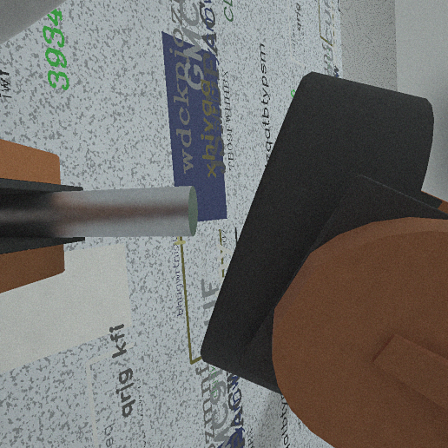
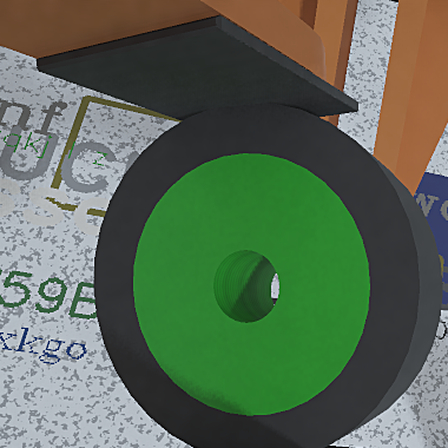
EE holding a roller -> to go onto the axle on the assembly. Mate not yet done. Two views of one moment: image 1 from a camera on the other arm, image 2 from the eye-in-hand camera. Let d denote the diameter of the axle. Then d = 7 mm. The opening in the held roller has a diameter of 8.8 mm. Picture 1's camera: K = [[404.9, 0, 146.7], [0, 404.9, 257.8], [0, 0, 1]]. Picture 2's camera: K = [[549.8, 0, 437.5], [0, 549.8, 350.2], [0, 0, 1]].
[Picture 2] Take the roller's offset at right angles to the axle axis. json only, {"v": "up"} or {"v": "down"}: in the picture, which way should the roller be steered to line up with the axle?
{"v": "up"}
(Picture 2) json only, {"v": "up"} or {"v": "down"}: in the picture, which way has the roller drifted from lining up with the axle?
{"v": "down"}
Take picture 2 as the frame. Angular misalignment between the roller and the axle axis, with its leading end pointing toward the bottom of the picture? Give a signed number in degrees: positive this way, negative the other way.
2.7
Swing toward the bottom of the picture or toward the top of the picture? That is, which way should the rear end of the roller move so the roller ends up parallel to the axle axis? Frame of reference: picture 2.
Down
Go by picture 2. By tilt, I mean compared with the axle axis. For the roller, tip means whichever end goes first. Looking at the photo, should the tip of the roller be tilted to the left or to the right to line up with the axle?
To the left.
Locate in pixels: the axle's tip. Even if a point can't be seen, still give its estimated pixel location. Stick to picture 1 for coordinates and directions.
[193, 211]
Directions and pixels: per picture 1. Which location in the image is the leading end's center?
[249, 223]
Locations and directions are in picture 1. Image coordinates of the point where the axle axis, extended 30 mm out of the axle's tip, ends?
[445, 204]
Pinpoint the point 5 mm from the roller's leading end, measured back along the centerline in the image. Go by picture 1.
[282, 234]
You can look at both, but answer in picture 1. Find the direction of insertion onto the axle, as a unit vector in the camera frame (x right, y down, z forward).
[-0.95, -0.01, 0.30]
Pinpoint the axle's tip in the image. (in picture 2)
[324, 246]
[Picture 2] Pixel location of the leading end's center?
[298, 291]
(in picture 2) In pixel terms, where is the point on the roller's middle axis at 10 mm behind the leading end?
[263, 288]
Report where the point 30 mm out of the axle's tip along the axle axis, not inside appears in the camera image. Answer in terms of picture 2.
[305, 225]
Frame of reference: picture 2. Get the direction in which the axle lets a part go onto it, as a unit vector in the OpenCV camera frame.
[-0.14, -0.11, 0.98]
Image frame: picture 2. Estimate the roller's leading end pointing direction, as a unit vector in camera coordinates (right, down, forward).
[0.20, -0.07, 0.98]
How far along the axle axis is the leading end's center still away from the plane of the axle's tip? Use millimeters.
7 mm
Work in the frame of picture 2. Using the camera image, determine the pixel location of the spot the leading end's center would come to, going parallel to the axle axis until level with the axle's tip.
[303, 290]
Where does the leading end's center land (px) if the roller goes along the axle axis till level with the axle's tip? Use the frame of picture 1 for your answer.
[202, 224]
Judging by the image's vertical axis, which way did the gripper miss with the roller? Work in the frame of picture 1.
Down
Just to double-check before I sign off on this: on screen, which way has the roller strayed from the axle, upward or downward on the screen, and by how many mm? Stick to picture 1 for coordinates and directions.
Downward, 2 mm
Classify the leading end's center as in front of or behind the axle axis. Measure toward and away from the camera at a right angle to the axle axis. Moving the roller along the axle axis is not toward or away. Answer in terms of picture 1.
Behind
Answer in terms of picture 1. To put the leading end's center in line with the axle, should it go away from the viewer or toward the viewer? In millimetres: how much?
8 mm toward
